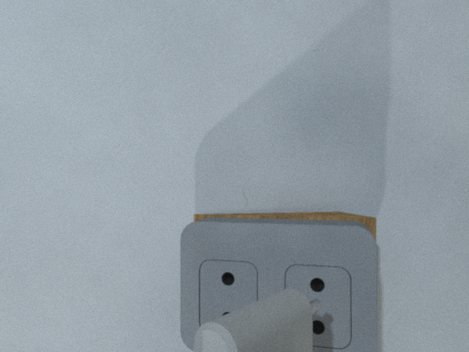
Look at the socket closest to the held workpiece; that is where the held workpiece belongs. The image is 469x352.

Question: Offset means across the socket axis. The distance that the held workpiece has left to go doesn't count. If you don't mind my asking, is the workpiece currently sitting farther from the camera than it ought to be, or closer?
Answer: closer

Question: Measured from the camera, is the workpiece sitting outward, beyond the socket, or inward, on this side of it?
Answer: Inward

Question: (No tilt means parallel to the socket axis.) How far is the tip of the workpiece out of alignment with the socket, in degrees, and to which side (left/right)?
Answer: 21 degrees, right

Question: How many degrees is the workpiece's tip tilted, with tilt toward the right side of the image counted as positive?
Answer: 21°

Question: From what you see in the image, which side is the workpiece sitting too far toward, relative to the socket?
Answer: The right
